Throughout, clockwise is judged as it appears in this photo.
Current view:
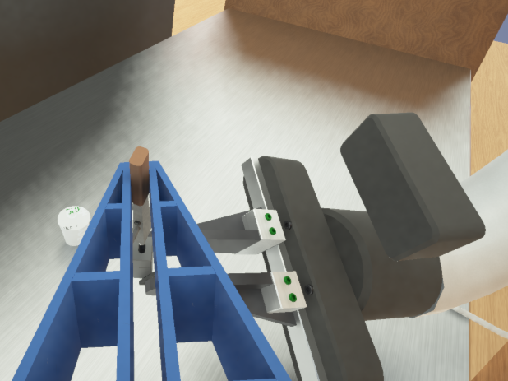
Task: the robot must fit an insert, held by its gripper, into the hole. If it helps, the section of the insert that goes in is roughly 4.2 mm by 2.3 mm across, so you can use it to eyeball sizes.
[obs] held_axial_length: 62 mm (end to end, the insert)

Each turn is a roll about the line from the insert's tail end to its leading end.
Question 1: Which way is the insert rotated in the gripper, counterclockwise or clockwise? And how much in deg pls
Clockwise, 26°
